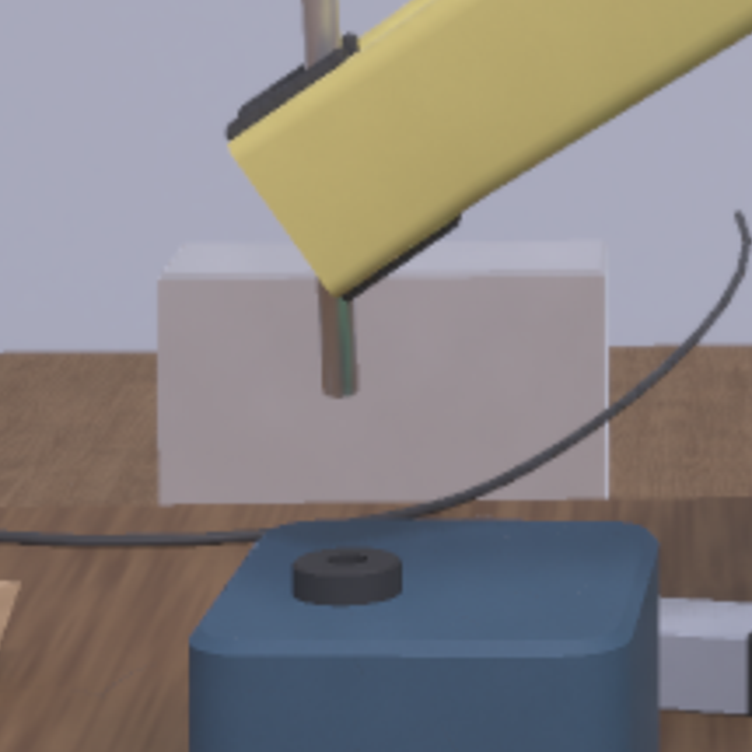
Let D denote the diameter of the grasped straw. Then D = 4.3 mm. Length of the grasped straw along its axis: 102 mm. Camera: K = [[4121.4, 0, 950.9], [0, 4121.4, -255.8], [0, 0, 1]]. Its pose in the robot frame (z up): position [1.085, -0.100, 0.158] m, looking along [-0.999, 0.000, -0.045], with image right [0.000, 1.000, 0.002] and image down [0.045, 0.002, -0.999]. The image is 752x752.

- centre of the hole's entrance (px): [347, 559]
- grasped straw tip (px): [340, 391]
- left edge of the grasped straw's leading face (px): [322, 392]
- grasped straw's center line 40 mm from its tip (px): [324, 75]
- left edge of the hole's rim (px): [326, 560]
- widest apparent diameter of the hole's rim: 42 px
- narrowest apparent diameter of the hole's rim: 10 px
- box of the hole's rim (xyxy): [326, 554, 367, 564]
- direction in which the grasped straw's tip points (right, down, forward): [0.01, 0.97, 0.24]
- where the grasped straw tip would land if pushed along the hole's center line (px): [341, 561]
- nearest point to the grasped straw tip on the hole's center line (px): [346, 389]

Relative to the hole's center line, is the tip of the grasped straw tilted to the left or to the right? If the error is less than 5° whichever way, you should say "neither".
neither

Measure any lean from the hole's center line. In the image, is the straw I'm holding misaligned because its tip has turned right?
Yes

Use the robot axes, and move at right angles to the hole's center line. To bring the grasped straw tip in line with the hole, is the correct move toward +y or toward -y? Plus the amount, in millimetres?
+y, 0.5 mm

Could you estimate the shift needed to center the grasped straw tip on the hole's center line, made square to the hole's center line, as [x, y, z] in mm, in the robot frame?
[-1.0, 0.5, 0.0]

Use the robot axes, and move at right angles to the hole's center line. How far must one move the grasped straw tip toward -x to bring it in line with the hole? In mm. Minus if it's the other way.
+1.0

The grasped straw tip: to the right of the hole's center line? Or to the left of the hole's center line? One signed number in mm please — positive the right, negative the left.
-0.6

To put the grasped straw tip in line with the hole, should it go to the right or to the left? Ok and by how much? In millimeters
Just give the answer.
right, 0.6 mm

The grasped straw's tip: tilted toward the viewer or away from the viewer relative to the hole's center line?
away

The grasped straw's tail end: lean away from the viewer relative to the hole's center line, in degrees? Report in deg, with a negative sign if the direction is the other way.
-11

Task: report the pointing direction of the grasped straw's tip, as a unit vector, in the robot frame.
[-0.19, 0.02, -0.98]
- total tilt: 11°
